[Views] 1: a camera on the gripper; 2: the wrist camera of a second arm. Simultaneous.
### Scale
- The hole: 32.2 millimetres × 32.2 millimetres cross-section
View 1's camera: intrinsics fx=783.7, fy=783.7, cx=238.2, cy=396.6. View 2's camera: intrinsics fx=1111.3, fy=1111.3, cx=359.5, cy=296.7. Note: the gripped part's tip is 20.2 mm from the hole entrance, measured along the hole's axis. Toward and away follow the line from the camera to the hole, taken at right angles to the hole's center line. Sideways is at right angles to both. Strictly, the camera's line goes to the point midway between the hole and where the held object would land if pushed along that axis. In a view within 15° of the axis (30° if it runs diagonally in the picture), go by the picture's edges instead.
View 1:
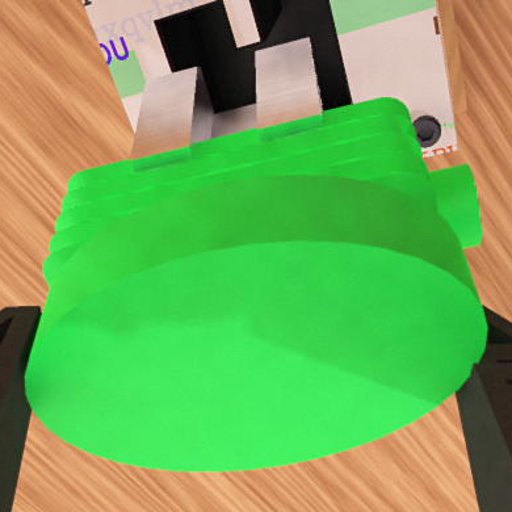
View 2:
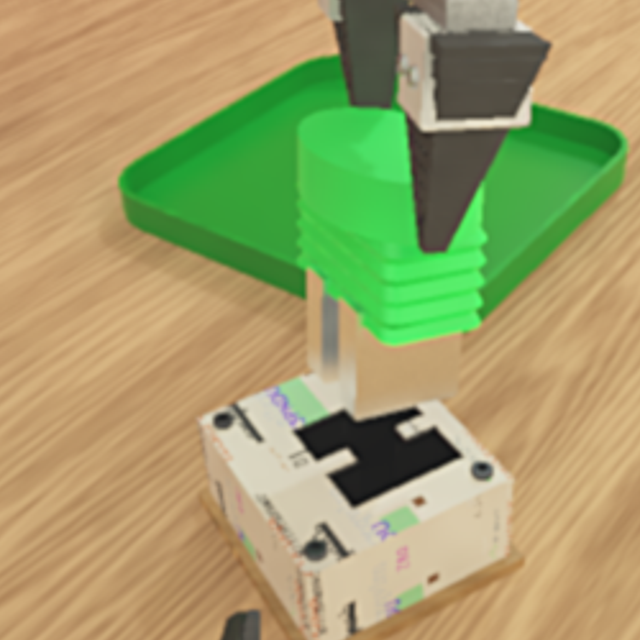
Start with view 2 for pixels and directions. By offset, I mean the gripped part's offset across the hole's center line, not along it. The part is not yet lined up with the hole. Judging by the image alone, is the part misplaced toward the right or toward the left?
Toward the right
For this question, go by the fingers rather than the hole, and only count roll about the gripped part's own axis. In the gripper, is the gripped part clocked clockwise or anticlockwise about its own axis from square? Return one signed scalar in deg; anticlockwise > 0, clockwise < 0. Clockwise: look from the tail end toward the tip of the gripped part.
14
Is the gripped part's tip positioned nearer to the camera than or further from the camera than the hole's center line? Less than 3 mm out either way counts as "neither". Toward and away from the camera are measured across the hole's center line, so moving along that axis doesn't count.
neither
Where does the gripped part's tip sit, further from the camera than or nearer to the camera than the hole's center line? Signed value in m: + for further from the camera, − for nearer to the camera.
0.0011
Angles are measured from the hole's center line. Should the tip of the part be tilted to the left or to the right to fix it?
The tip should be tilted to the right.
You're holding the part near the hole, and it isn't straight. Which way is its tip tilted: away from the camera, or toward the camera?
toward
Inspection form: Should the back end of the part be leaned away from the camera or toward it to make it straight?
The back end should be leaned 11° toward the camera.
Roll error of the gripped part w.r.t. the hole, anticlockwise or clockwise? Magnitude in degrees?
4° clockwise
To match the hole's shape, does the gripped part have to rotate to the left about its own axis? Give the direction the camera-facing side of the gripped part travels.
no
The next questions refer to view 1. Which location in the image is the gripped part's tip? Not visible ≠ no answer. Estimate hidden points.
(246, 132)
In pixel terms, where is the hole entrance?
(260, 83)
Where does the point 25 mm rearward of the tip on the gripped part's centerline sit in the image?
(247, 207)
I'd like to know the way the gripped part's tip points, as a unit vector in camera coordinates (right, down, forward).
[0.00, -0.71, 0.70]
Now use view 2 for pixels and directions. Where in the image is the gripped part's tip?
(380, 382)
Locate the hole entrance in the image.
(376, 443)
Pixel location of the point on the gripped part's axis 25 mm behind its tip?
(383, 293)
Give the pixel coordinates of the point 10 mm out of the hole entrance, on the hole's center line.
(374, 415)
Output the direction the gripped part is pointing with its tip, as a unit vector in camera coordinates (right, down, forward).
[-0.02, 0.90, 0.44]
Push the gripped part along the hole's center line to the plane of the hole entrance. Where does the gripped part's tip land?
(383, 440)
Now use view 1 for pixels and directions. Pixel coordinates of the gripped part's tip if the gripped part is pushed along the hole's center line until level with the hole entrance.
(263, 95)
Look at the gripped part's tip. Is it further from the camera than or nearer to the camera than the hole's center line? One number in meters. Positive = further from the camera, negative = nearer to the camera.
0.0017
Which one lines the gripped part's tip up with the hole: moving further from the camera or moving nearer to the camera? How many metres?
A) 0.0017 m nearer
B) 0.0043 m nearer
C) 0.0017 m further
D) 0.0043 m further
A
